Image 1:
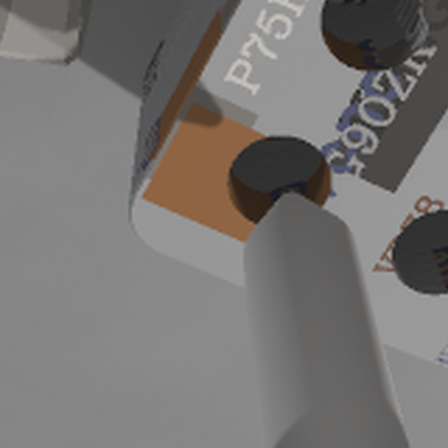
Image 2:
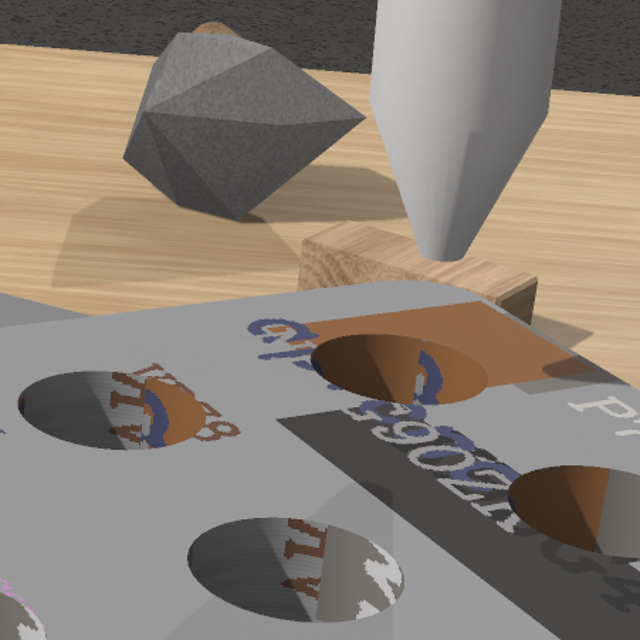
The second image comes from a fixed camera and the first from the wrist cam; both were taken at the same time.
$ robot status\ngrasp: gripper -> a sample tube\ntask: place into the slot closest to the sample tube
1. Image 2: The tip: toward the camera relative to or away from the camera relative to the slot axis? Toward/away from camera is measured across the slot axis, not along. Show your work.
Image 2: tip at (441, 254), slot at (398, 368)
Image 1: tip at (290, 203), slot at (279, 182)
Let g be the gap along the axis, d the offset away from image 2's camera, and s the offset to the right in image 2
s ≈ 2.6 mm
In image 2 it looks 11.7 mm out along the axis: 0.93 g + 0.38 d = 11.7
In image 1 it looks 1.3 mm across the axis (right is positive): -0.96 d - 0.29 s = 1.3
Solving: g = 13.5 mm, d = -2.1 mm
=> toward
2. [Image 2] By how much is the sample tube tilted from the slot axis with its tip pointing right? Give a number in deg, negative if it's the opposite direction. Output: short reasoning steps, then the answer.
Tip at (441, 254)
20 mm back along its center line: (463, 56)
If it were straight, that would be at (470, 56)
The difference has a component of 7.6 px left
At about 10.72 px/mm, that's 7.6 / 10.72 = 0.7 mm
Its rear end leans asin(0.7 / 20) = 2° that way, so its tip points right
=> 2
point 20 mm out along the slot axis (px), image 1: (288, 242)
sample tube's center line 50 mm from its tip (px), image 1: (328, 409)
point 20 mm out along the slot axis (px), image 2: (425, 181)
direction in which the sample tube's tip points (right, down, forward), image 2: [-0.03, 0.92, 0.38]
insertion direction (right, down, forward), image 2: [-0.07, 0.92, 0.38]
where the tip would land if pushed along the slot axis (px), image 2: (423, 379)
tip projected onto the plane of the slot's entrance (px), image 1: (285, 165)
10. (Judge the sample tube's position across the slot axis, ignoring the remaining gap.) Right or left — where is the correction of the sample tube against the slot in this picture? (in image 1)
Left
